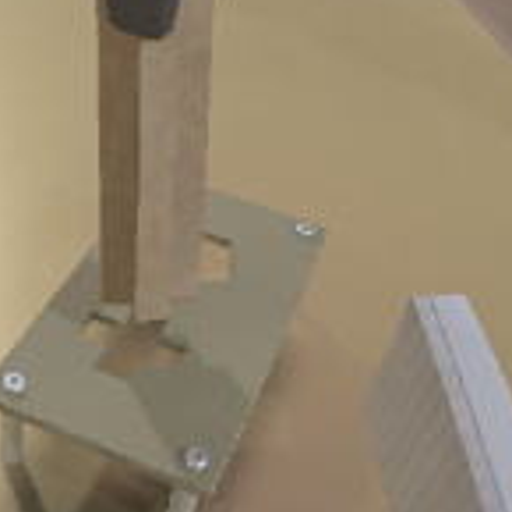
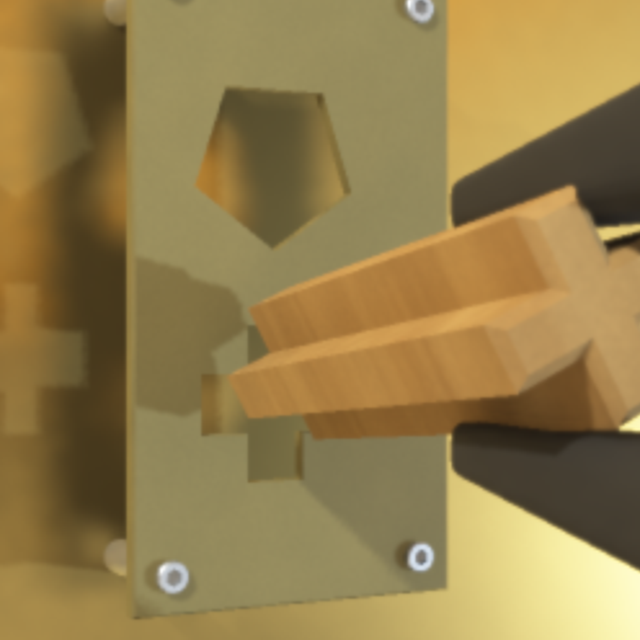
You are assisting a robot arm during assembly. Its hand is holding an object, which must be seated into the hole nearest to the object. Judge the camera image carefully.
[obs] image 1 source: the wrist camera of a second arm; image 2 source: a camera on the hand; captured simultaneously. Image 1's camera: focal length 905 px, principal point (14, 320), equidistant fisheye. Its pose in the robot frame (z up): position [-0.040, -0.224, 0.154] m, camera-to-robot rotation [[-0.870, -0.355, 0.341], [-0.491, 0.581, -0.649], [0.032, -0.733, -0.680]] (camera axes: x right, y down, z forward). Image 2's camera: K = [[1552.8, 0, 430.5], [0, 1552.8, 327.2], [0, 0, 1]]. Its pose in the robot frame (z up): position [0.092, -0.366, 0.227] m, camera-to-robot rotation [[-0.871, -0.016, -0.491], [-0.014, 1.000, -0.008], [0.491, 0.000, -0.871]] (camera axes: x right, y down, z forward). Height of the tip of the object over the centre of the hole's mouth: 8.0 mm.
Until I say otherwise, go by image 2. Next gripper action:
Swing the object's tail end 4° down in the image and 8° farther from the camera, pivoting on its tip. Turn it 26° clockwise, as seen from its tail end. Move the object 6 mm down in the image. Then guide it straight in.

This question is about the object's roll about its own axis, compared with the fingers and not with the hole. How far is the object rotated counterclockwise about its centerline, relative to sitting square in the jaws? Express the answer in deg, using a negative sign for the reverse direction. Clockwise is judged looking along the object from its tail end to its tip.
26
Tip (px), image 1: (147, 297)
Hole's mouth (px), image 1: (132, 341)
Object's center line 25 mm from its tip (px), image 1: (151, 190)
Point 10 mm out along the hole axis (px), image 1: (138, 306)
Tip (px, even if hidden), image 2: (298, 364)
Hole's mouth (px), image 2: (275, 403)
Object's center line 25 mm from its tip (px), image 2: (356, 352)
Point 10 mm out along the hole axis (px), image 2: (304, 406)
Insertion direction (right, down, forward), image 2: [-0.49, 0.00, 0.87]
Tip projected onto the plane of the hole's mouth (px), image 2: (275, 362)
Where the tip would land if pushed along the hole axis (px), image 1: (143, 325)
